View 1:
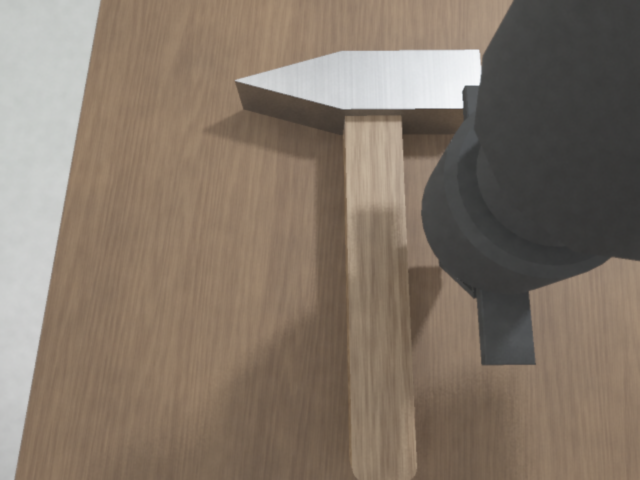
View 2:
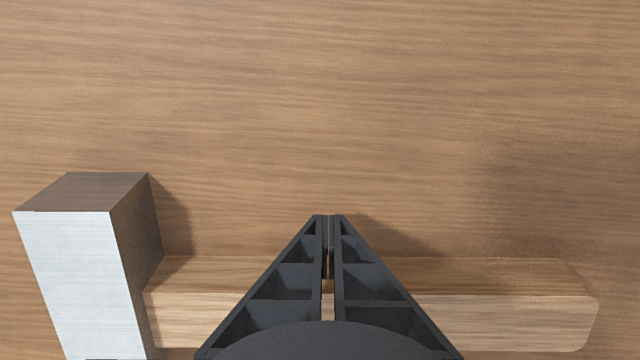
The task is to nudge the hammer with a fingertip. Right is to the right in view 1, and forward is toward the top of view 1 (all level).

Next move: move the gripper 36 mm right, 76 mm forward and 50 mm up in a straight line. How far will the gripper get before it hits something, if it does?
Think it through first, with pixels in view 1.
Path of the gripper's tip: (451, 254) to (552, 59)
Height above the table: 16 mm to 66 mm
Nothing is in the way.
Answer: All the way
